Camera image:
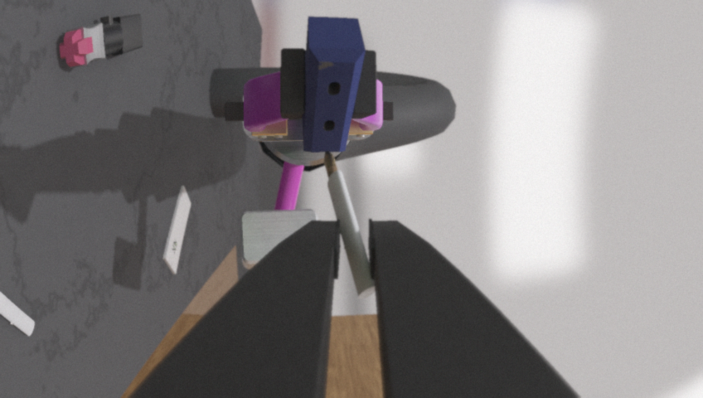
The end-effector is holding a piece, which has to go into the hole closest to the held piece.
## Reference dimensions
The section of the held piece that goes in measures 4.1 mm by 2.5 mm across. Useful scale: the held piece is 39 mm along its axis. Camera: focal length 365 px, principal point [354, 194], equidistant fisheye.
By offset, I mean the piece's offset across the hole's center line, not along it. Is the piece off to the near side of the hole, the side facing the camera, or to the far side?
near

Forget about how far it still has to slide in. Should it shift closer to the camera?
No

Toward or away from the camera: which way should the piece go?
Away from the camera

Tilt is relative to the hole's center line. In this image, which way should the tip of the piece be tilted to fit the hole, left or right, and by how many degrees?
Right, 9 degrees

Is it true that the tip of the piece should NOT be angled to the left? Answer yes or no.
yes

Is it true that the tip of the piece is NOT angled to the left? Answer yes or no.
no

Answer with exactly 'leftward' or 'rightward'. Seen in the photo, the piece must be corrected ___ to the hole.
rightward

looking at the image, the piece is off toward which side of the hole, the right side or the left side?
the left side

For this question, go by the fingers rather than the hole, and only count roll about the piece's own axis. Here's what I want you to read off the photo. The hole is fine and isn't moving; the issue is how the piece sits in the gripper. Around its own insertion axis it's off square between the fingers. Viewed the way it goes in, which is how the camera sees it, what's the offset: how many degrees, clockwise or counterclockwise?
12 degrees clockwise

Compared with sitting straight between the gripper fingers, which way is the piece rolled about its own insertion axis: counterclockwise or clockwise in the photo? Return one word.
clockwise

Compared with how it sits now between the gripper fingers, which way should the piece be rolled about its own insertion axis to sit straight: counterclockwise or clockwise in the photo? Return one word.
counterclockwise
